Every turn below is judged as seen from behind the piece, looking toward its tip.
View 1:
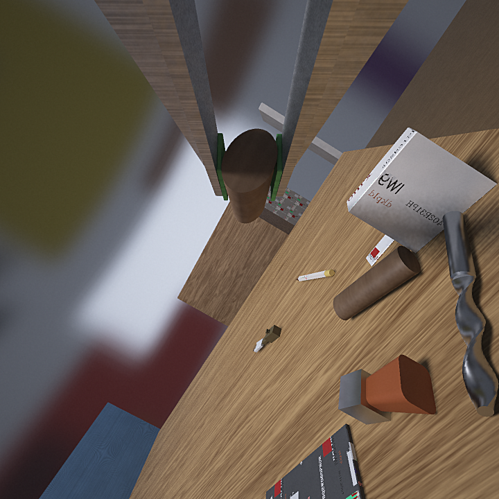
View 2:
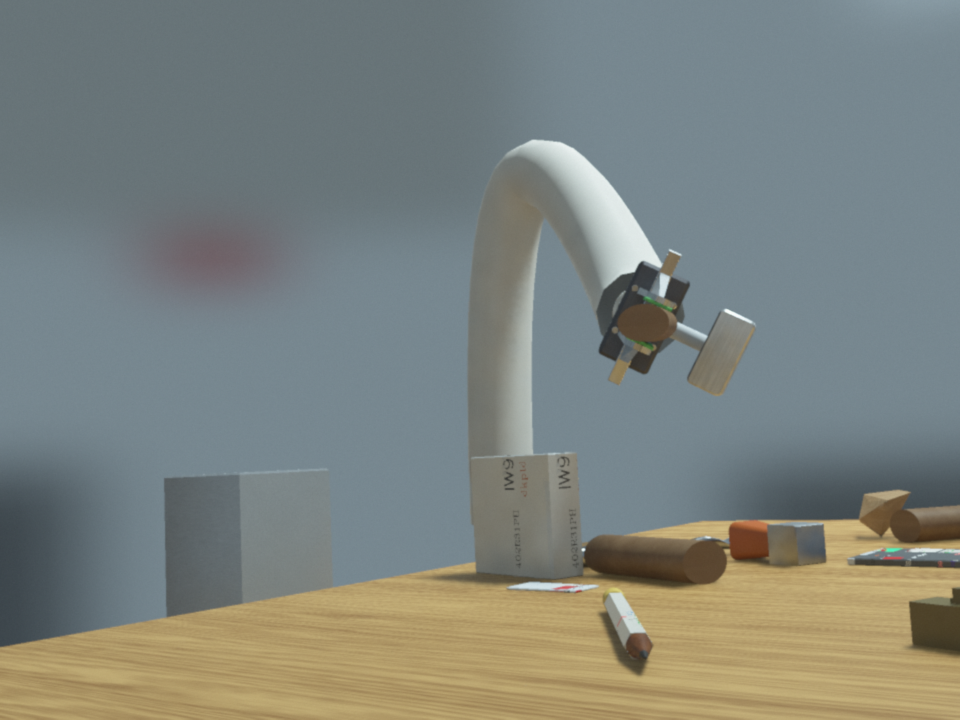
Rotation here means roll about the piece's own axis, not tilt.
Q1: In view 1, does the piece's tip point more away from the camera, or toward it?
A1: away
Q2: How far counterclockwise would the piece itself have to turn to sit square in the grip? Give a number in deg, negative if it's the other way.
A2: 30
